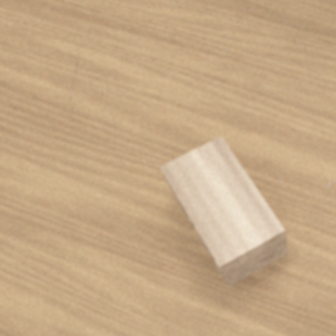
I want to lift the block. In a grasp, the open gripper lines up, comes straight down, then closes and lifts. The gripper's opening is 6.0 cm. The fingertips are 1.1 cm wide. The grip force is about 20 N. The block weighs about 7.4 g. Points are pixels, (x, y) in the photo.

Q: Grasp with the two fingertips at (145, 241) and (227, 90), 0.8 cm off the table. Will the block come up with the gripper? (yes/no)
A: no
